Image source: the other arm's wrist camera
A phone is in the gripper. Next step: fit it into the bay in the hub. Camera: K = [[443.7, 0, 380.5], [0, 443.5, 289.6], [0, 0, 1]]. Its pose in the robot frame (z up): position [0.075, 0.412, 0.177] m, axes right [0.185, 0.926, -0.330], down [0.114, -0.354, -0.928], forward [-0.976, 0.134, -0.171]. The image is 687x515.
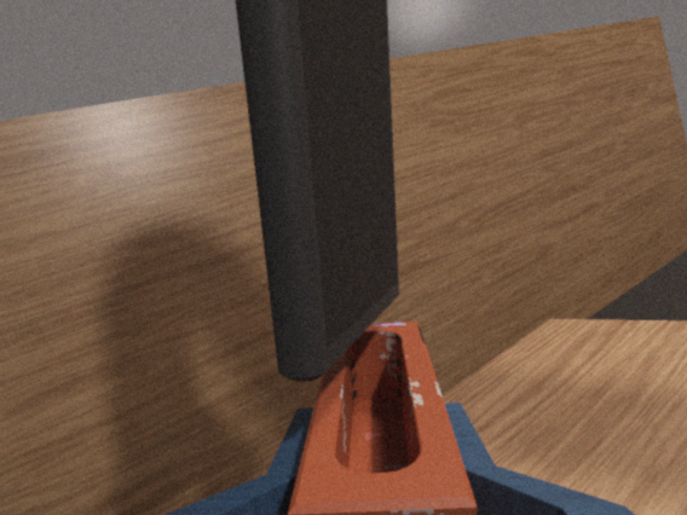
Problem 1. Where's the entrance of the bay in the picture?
(375, 379)

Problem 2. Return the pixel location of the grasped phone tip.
(353, 328)

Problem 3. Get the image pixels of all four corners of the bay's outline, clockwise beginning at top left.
(350, 331), (399, 329), (424, 469), (331, 472)

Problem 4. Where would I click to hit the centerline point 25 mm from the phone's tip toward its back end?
(345, 214)

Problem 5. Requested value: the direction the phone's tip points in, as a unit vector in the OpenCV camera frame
[0.05, 0.97, 0.25]

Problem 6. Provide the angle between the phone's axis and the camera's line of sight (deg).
71.0

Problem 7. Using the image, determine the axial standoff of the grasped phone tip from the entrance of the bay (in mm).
9.1

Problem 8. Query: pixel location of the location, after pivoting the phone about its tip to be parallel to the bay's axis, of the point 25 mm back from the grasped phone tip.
(347, 214)

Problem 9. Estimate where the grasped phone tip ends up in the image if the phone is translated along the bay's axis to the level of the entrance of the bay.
(354, 366)

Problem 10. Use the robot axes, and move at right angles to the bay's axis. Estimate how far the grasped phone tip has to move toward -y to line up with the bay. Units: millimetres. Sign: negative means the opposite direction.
-3.1

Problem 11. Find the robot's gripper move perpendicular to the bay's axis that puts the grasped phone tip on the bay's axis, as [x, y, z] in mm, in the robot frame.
[7.1, 3.1, -1.9]

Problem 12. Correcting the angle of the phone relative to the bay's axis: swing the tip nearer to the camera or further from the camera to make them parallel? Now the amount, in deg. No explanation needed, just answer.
0.8 deg further

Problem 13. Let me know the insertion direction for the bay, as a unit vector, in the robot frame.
[-0.14, -0.28, -0.95]

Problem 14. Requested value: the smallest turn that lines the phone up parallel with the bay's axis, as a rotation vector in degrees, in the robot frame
[-1, 1, 0]

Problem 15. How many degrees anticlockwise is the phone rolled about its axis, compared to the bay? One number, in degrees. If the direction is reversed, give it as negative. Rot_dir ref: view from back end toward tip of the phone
-17.9

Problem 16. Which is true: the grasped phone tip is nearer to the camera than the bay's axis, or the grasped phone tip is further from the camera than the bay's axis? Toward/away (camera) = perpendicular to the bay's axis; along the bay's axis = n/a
Further

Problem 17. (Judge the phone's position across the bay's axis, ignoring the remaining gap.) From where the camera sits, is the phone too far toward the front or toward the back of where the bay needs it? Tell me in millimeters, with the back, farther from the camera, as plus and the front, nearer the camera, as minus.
+6.6 mm

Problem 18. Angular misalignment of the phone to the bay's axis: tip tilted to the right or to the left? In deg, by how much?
1.2 deg right
